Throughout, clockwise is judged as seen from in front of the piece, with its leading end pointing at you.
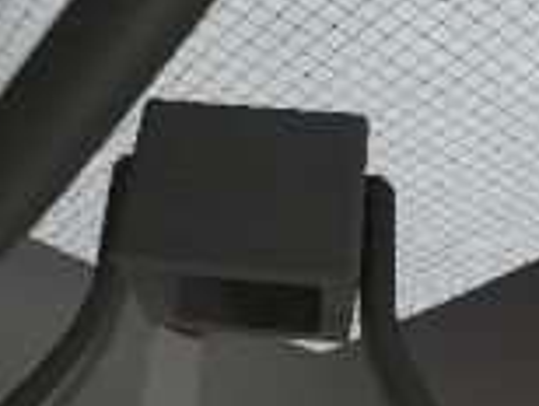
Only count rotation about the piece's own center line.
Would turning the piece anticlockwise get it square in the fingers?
Yes
